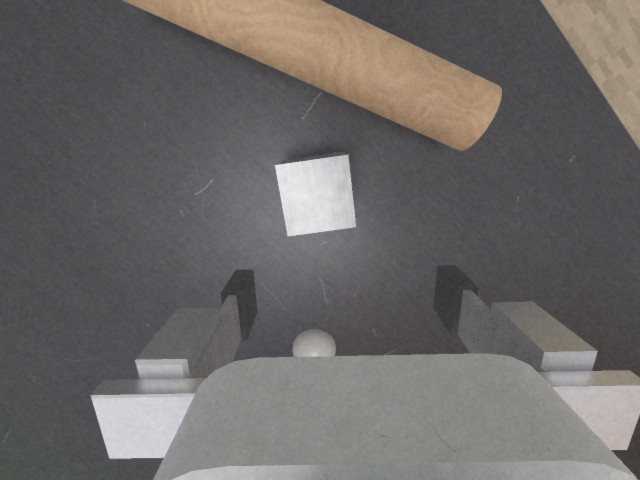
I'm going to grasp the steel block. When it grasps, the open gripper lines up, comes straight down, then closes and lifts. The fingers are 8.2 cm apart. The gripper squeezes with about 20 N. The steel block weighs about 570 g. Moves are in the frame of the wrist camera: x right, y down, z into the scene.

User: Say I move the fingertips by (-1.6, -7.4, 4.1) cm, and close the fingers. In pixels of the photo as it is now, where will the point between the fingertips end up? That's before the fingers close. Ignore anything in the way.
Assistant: (312, 153)

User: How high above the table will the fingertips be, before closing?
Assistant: 2.8 cm

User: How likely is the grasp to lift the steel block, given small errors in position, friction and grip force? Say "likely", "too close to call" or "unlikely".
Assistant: likely

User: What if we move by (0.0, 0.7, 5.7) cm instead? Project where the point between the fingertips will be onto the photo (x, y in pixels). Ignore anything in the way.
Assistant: (338, 286)

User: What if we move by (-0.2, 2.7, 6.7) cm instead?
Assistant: (333, 313)

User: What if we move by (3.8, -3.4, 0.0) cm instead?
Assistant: (427, 215)

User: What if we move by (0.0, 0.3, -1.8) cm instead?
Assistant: (348, 305)
